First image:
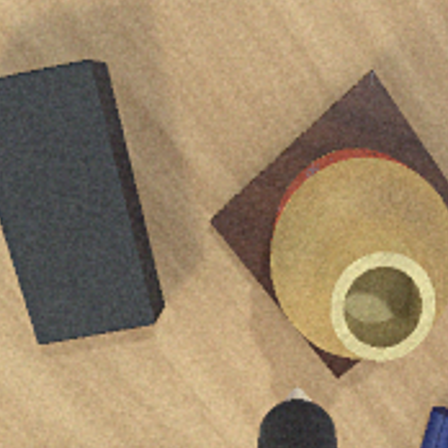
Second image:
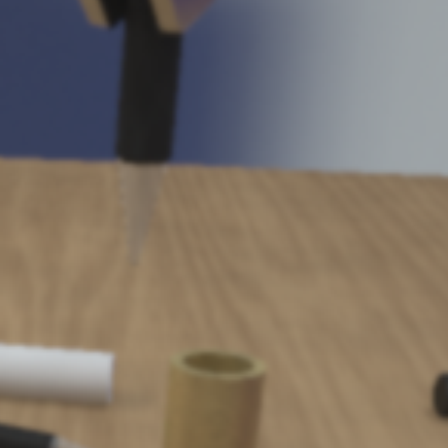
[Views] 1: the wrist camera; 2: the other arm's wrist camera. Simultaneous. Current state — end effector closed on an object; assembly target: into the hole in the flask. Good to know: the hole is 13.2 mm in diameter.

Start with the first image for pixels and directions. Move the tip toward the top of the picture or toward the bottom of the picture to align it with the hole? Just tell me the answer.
Up

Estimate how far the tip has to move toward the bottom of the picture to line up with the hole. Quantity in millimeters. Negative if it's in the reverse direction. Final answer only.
-9

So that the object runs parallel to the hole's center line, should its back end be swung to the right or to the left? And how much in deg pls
0.0°
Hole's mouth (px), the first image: [382, 308]
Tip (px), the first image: [297, 393]
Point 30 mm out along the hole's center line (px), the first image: [401, 354]
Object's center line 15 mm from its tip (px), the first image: [297, 424]
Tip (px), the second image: [134, 263]
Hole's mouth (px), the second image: [218, 363]
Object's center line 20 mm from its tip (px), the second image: [143, 155]
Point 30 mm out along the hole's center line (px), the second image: [235, 204]
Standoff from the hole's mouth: 18 mm
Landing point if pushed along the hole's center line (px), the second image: [126, 354]
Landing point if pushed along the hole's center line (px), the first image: [297, 362]
